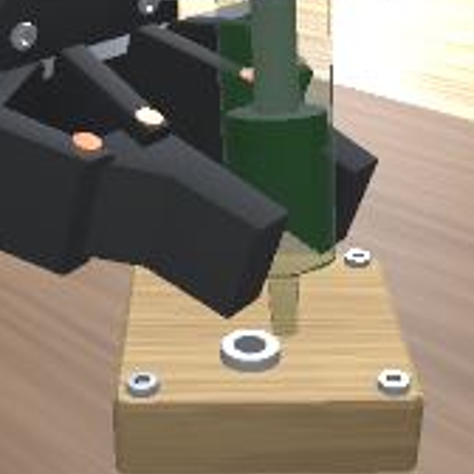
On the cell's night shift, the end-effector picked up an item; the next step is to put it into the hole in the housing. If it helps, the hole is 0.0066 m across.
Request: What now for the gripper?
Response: Tilt the item's top 4° right and 10° toward the camera, pivoting on its bottom. Shift the item 6.6 mm left and 4.4 mm away from the camera. Then push it straight in.
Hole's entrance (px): [250, 344]
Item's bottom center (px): [285, 331]
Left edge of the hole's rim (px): [233, 343]
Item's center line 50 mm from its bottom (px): [275, 62]
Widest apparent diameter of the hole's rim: 34 px
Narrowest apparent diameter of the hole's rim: 18 px
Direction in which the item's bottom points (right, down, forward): [0.05, 0.95, 0.29]
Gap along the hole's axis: 5.8 mm
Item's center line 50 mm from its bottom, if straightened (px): [295, 72]
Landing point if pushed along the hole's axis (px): [284, 357]
